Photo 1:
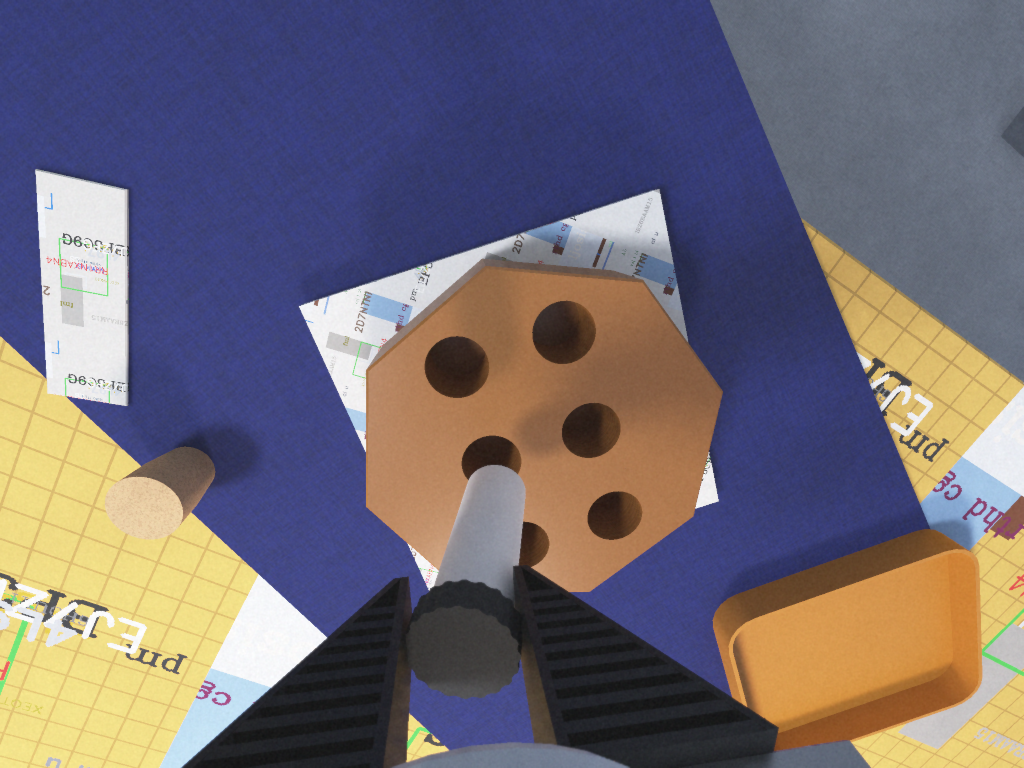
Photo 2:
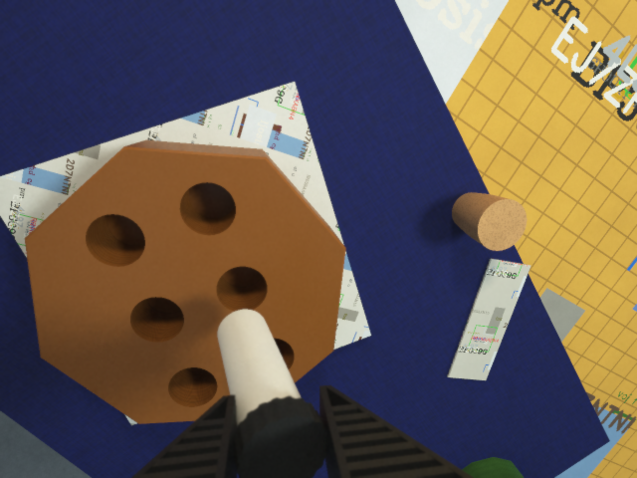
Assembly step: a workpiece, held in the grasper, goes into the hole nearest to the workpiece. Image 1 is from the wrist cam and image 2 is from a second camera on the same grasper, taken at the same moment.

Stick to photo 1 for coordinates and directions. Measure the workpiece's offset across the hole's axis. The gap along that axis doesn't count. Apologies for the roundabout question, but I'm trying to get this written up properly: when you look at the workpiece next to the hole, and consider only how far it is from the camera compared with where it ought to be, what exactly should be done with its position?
Move it farther from the camera
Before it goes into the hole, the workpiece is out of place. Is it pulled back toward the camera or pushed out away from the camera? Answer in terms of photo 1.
Pulled back
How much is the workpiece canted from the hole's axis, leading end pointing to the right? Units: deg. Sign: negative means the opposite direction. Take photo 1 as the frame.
9.8
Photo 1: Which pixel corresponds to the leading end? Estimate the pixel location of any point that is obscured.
[496, 490]
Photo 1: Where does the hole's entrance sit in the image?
[491, 462]
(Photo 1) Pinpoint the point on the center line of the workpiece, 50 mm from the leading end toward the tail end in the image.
[474, 591]
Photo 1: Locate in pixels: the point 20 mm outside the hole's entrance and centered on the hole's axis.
[494, 487]
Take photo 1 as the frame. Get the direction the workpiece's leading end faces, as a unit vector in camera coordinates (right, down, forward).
[0.08, -0.31, 0.95]
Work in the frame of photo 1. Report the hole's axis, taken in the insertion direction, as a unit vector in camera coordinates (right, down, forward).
[-0.09, -0.31, 0.95]
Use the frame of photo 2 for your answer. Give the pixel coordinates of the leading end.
[242, 330]
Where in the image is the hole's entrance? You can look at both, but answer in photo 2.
[242, 289]
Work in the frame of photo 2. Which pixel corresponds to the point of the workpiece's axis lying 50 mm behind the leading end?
[269, 409]
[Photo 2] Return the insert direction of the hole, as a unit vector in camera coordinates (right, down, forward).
[-0.18, -0.31, 0.94]
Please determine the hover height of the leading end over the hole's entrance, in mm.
30.3 mm
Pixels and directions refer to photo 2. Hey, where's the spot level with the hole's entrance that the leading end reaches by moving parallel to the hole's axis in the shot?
[242, 298]
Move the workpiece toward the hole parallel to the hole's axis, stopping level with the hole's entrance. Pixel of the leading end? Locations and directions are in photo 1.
[491, 452]
